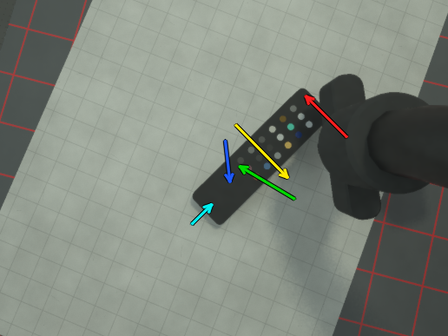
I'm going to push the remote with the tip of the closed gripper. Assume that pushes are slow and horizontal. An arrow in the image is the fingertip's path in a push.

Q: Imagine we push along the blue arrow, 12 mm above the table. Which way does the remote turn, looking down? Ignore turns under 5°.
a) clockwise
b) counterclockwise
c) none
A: b
